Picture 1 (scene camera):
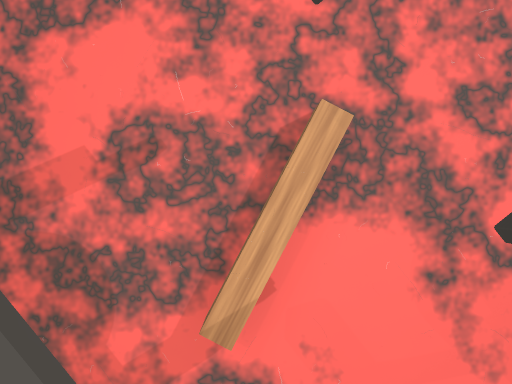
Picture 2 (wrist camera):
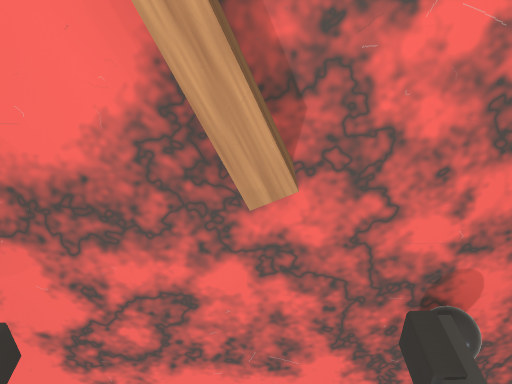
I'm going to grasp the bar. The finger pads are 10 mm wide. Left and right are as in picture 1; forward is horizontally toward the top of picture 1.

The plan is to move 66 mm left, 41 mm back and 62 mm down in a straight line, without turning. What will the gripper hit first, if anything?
Nothing
